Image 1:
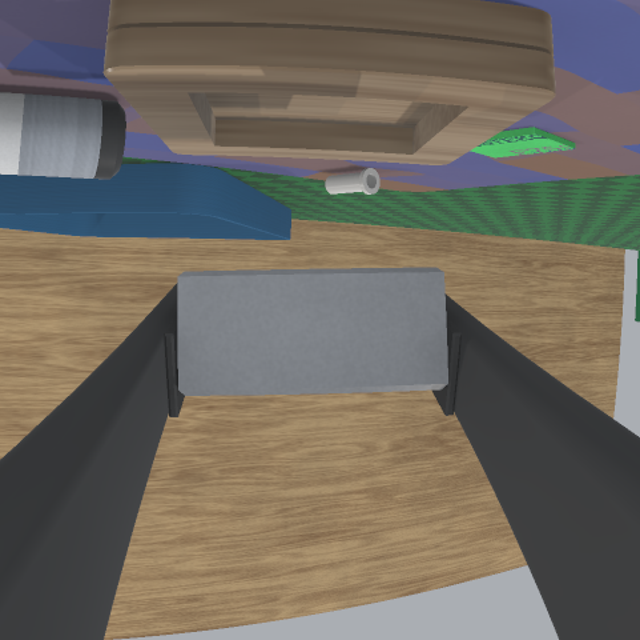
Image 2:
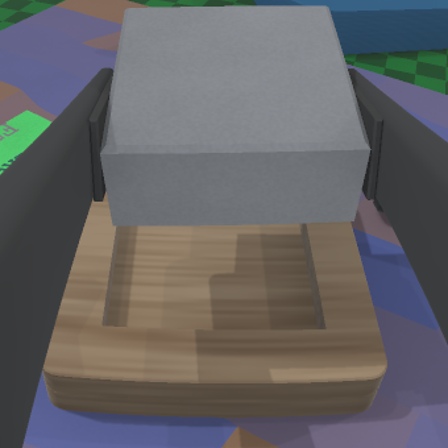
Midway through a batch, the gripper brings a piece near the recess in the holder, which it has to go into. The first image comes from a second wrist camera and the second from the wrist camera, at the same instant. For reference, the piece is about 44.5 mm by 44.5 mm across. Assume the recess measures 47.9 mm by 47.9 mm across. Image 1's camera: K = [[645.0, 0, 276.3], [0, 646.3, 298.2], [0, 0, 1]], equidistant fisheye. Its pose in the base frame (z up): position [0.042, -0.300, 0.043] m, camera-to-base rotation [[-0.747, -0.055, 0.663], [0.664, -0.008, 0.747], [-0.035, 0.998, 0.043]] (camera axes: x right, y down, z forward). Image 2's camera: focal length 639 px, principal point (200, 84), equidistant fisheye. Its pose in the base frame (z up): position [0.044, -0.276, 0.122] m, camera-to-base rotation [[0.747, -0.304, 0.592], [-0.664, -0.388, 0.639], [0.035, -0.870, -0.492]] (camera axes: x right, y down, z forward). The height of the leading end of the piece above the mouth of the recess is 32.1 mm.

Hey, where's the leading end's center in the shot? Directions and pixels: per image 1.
(306, 285)
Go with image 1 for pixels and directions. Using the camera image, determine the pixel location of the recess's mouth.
(321, 127)
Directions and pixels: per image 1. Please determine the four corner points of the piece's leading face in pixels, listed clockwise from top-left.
(184, 271), (436, 267), (392, 296), (210, 299)
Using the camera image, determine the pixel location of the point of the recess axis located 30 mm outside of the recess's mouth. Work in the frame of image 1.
(316, 275)
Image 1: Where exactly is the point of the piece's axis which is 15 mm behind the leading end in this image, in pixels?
(307, 361)
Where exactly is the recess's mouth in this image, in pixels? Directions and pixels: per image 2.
(213, 252)
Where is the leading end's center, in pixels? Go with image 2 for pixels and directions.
(230, 144)
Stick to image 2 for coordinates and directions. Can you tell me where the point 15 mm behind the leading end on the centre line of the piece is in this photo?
(231, 88)
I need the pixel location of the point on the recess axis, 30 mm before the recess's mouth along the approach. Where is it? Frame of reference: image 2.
(219, 150)
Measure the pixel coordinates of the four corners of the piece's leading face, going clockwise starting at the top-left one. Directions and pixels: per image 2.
(136, 83), (316, 80), (347, 220), (119, 225)
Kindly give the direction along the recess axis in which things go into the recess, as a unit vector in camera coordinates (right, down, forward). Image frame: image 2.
[-0.04, 0.87, 0.49]
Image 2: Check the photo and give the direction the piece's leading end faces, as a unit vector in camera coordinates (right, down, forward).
[0.02, 0.78, 0.62]
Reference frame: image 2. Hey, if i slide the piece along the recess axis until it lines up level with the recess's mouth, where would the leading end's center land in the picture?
(221, 255)
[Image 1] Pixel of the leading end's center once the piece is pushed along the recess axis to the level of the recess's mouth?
(311, 125)
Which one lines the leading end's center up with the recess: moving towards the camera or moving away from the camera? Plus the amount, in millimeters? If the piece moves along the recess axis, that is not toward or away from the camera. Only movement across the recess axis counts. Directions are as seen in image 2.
0.8 mm away
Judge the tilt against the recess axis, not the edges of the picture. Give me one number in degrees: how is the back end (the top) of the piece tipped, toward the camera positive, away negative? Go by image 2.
+9.1°
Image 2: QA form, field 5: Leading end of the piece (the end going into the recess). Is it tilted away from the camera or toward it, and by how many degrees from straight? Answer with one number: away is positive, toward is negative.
9.1°
